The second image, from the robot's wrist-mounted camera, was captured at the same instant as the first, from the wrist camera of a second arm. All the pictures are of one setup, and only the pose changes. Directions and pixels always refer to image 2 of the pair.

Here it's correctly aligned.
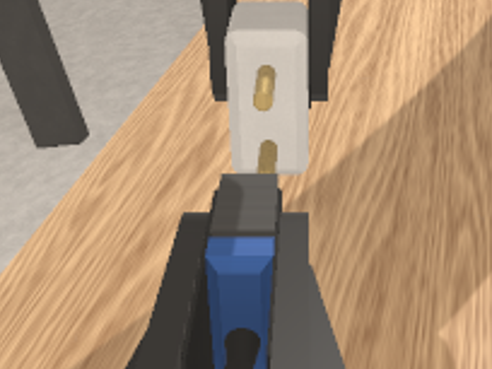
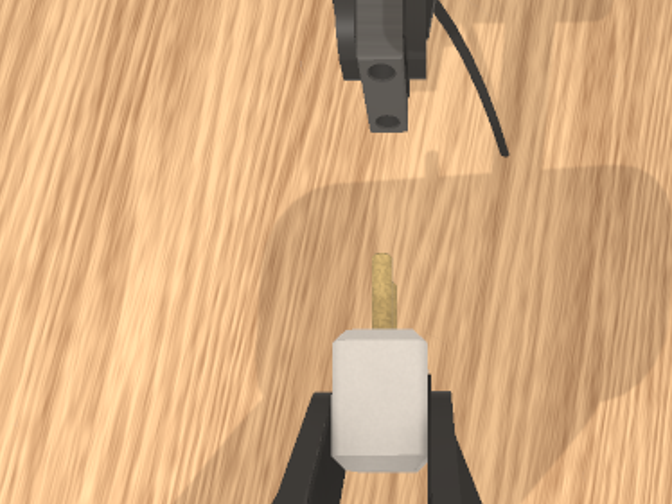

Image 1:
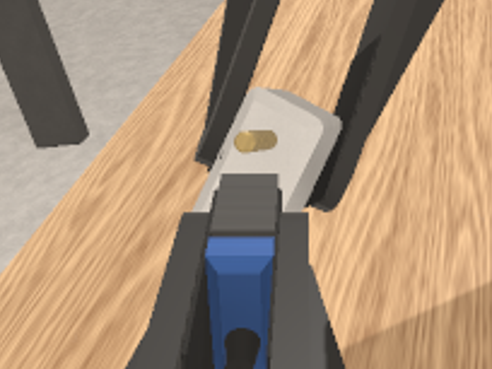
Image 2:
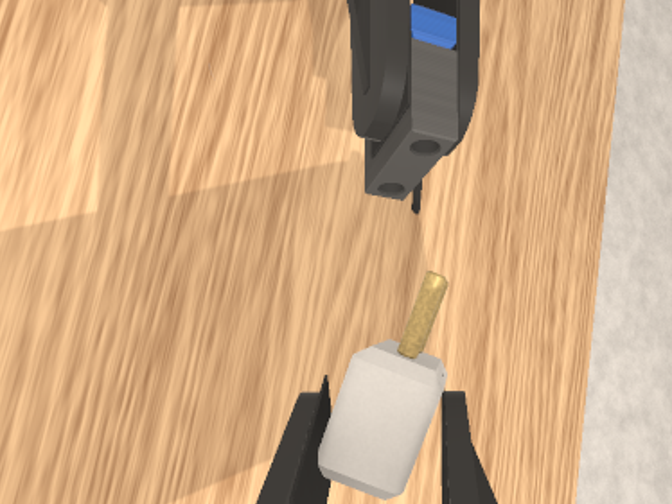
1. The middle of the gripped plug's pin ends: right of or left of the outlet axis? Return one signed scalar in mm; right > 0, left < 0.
7
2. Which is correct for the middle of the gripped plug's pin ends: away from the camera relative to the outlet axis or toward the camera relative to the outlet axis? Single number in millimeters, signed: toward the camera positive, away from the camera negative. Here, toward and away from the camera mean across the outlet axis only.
-3
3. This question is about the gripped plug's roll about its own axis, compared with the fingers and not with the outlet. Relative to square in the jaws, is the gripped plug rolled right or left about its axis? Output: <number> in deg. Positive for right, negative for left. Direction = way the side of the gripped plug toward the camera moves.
-3
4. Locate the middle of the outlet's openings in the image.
[407, 170]
